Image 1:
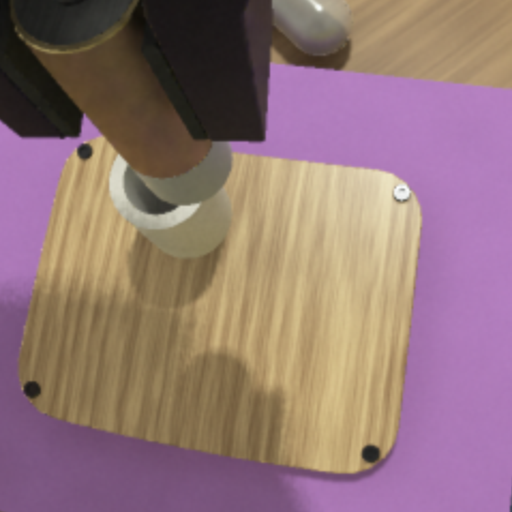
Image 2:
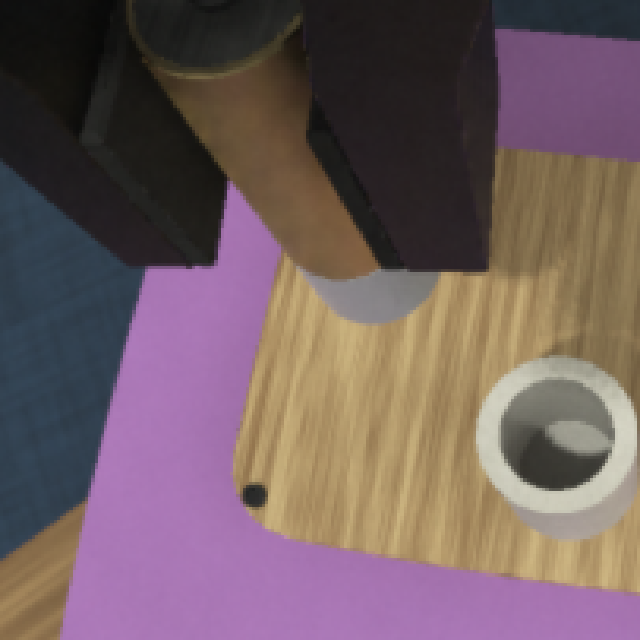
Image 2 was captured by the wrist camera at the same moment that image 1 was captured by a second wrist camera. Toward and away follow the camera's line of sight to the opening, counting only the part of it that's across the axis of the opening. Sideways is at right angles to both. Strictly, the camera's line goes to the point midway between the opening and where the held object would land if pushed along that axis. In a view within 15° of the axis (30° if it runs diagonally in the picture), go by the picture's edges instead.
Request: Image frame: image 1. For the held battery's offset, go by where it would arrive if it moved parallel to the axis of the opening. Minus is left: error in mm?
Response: 16 mm
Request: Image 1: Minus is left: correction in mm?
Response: -16 mm
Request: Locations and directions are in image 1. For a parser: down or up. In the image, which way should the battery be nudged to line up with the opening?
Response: up
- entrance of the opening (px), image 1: (158, 179)
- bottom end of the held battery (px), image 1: (187, 161)
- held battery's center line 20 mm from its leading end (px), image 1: (153, 109)
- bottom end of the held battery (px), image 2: (377, 260)
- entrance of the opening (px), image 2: (556, 434)
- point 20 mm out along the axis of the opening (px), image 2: (543, 396)
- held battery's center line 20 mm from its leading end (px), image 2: (329, 178)
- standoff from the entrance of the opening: 39 mm
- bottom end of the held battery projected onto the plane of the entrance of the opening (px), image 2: (440, 364)
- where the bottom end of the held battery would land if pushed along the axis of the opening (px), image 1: (231, 225)
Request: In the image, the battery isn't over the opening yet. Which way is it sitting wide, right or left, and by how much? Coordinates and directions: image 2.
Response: Left, 10 mm
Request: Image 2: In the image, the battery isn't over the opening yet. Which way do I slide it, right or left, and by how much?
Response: Right, 10 mm
